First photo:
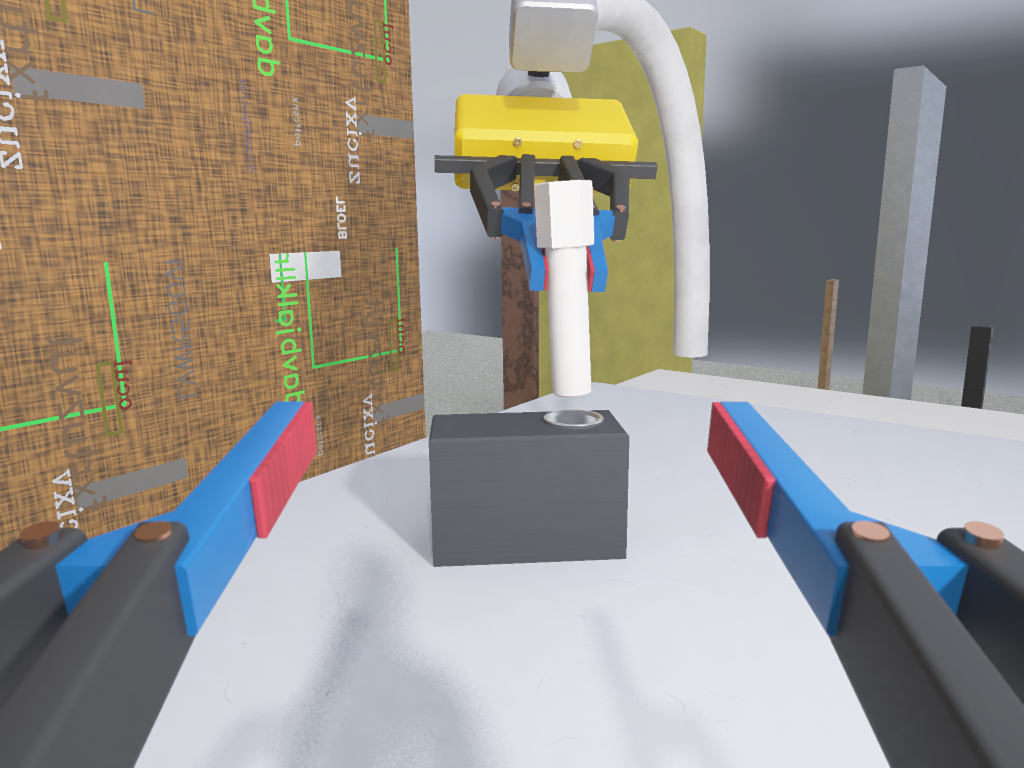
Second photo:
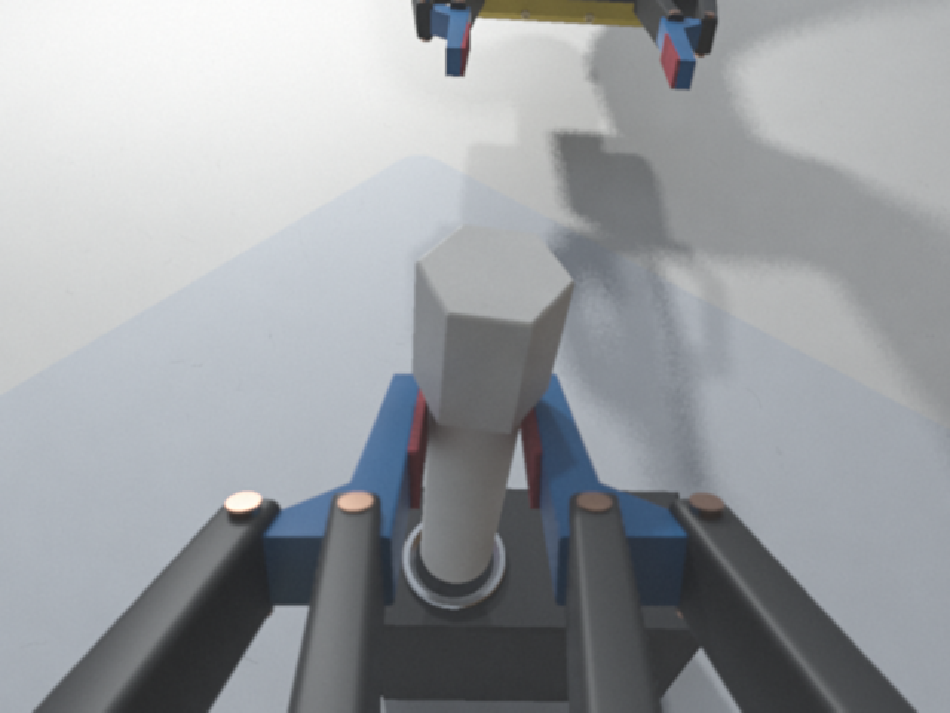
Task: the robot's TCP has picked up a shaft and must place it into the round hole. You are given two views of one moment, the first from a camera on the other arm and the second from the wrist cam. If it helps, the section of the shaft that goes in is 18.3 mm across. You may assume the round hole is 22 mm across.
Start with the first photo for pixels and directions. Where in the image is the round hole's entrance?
(573, 417)

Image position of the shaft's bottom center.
(571, 393)

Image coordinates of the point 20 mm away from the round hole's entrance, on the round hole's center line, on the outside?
(573, 375)

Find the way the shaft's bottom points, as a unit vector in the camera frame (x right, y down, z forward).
[0.06, 0.97, 0.23]

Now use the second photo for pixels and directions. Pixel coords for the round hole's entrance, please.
(454, 556)

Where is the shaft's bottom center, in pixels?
(456, 550)

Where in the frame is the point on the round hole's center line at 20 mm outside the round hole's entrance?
(455, 520)

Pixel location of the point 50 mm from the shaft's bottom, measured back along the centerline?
(471, 438)

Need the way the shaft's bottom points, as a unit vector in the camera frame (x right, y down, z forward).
[-0.08, 0.66, 0.74]

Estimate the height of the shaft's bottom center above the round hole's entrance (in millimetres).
11 mm

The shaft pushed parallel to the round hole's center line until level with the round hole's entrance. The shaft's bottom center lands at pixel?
(455, 568)

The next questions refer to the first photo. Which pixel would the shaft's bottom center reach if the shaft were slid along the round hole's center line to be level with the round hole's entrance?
(571, 415)

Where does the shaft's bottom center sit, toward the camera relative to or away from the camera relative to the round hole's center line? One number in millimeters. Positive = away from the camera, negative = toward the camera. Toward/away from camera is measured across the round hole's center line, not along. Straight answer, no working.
3

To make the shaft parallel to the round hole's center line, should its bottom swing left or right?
left

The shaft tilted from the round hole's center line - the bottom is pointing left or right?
right
